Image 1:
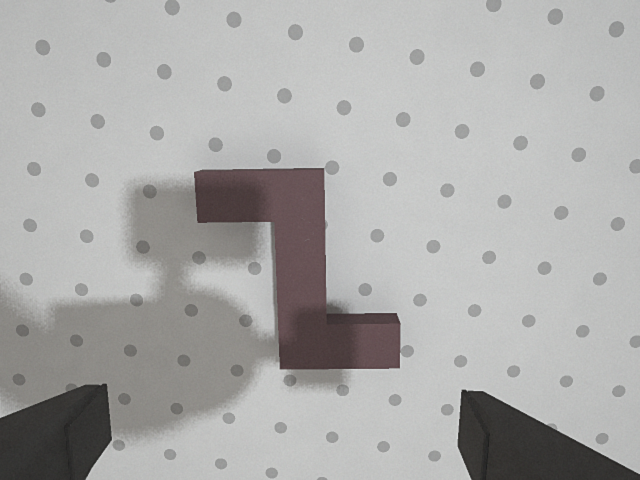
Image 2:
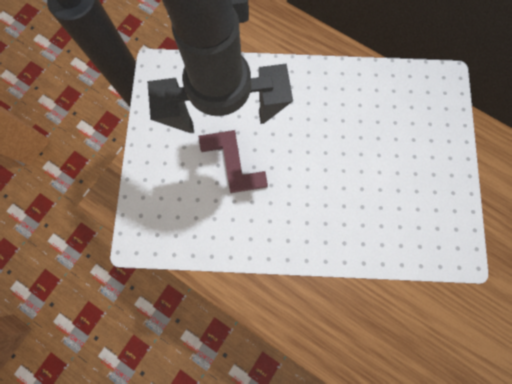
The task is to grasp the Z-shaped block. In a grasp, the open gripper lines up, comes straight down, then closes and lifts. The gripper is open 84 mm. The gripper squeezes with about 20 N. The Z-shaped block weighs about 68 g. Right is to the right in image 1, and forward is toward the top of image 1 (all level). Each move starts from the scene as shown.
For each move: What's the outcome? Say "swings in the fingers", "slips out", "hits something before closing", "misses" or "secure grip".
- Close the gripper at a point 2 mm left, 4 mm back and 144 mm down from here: secure grip
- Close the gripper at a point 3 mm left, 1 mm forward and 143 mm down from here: secure grip
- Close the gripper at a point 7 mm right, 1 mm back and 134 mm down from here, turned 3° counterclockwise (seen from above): misses
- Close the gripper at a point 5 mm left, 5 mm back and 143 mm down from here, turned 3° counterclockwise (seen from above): secure grip
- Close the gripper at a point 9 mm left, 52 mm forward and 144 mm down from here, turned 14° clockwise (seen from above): slips out
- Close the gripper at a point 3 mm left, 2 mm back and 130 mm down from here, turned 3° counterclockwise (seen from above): misses
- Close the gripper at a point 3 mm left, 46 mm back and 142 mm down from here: hits something before closing
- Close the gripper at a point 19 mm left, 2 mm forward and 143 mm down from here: secure grip
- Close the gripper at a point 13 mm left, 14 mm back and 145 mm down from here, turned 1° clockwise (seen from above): secure grip
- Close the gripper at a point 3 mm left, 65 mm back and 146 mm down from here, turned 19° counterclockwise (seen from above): hits something before closing
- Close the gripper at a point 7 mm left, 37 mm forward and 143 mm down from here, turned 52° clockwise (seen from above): slips out
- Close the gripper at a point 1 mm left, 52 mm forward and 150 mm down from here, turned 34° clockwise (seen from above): slips out
